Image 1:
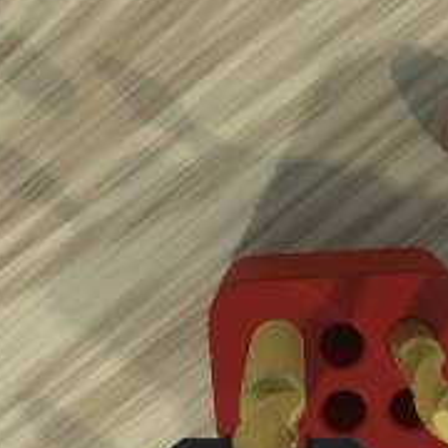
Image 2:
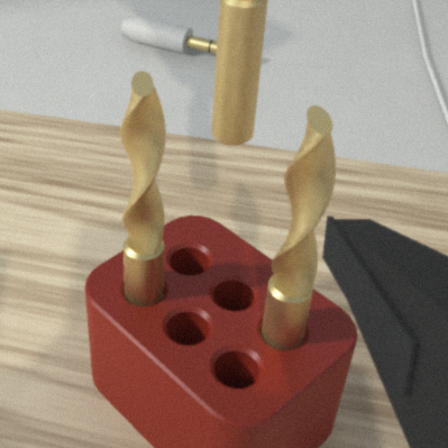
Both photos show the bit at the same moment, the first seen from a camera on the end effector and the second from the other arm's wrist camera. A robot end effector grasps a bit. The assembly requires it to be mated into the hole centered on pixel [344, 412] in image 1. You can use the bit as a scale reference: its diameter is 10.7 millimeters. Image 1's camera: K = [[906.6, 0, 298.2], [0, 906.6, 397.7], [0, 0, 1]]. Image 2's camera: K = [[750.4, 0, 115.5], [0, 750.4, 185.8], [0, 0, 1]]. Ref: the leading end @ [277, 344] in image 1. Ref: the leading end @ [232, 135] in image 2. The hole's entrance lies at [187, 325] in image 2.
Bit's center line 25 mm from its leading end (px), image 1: [274, 377]
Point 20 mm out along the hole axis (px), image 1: [349, 439]
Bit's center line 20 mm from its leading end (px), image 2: [237, 68]
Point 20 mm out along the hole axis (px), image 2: [190, 272]
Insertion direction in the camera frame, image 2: [0.03, 0.77, 0.64]
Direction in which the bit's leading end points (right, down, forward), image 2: [0.03, 0.77, 0.64]
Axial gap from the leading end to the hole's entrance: 39.3 mm
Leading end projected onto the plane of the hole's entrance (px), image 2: [222, 245]
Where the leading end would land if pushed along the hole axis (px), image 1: [280, 305]
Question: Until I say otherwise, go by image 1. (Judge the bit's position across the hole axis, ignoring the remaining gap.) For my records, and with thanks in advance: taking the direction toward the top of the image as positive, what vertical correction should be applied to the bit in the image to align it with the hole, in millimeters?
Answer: -27.5 mm
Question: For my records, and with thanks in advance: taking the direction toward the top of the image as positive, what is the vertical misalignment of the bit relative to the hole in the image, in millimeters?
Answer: +27.5 mm
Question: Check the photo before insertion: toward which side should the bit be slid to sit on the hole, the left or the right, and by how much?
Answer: The right, 16.2 mm
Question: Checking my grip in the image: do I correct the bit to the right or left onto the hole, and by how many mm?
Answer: Right, 16.2 mm
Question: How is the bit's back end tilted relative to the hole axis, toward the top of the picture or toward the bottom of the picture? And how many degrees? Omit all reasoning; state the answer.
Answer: 0.0°
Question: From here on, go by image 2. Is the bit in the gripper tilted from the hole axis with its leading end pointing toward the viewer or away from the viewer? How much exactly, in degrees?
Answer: 0.0°
